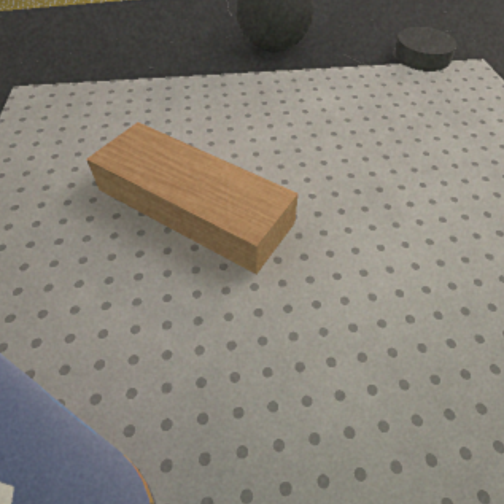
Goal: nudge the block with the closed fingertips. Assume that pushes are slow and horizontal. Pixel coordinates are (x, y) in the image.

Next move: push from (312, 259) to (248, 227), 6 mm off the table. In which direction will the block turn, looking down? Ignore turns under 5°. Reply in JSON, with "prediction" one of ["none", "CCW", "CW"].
{"prediction": "none"}
